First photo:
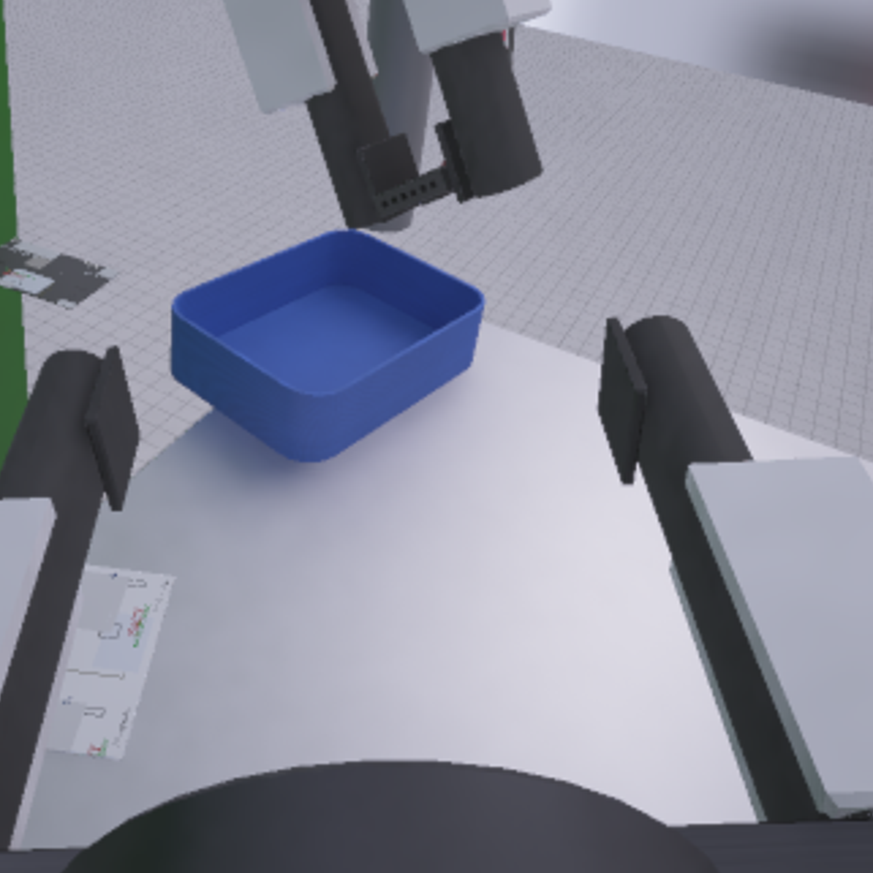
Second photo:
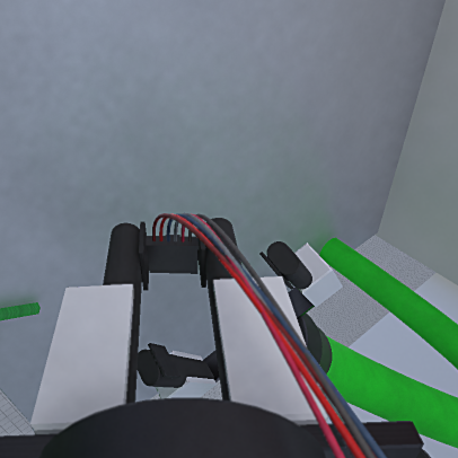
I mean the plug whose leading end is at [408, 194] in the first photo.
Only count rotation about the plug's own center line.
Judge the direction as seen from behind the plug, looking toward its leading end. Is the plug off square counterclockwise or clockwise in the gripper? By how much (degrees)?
6° clockwise
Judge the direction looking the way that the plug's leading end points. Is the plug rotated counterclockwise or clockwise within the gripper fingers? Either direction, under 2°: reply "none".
Clockwise
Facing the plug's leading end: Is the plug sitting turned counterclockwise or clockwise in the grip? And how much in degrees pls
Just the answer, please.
6° counterclockwise
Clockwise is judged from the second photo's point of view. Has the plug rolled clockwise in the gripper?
Yes
